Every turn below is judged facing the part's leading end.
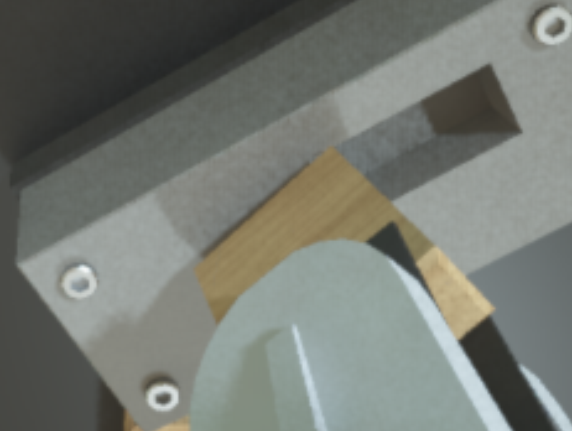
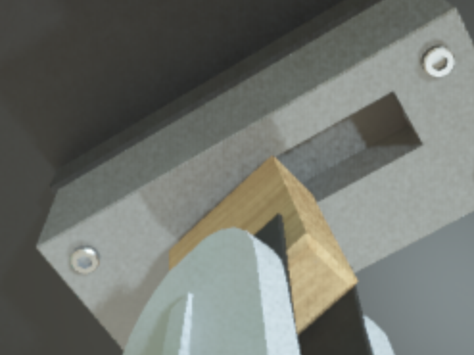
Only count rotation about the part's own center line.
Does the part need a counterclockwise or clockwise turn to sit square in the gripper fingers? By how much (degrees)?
clockwise, 6 degrees
